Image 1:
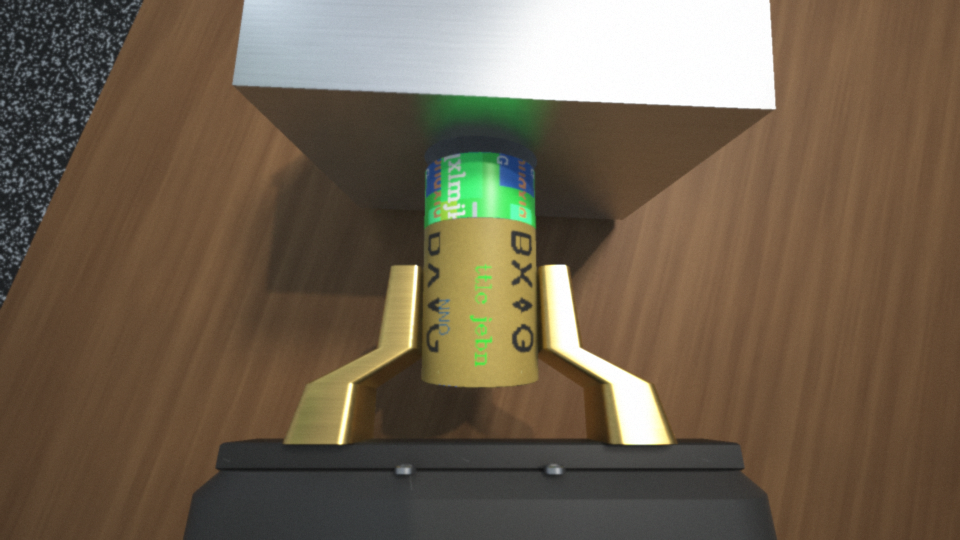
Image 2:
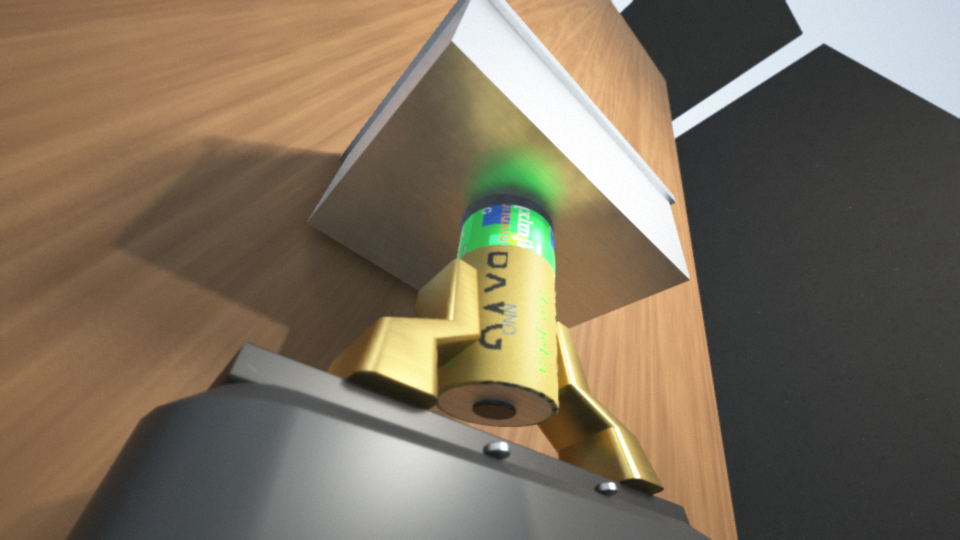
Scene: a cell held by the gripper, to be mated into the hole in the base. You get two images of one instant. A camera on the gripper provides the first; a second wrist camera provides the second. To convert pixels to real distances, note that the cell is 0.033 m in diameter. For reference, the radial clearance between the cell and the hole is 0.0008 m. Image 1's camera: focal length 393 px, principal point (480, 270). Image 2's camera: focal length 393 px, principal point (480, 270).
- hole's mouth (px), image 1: (480, 162)
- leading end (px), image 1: (479, 174)
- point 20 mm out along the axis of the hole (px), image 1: (477, 225)
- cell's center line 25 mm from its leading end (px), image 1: (479, 254)
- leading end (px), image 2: (506, 238)
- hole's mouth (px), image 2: (506, 231)
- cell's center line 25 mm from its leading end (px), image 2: (502, 295)
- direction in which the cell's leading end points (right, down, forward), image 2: [0.10, -0.78, 0.62]
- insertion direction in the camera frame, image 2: [0.13, -0.75, 0.64]
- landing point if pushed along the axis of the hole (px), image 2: (508, 230)
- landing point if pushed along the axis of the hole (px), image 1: (480, 160)
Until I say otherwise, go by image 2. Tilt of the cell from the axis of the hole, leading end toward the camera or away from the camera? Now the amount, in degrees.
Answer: 2 degrees toward
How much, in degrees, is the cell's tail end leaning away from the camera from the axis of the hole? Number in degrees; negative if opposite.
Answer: 2
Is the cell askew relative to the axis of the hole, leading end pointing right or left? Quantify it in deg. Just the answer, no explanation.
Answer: 2 degrees left
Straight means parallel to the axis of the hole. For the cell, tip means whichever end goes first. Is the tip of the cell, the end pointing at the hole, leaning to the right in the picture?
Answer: No
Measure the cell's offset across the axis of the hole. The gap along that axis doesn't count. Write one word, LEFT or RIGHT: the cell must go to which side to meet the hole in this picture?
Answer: LEFT
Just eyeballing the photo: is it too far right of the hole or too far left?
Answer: It's too far right.
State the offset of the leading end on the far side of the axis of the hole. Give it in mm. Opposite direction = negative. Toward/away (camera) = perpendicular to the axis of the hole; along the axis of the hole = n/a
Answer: -0.8
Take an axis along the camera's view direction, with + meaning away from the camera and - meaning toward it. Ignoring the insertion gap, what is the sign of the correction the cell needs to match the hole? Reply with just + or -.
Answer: +
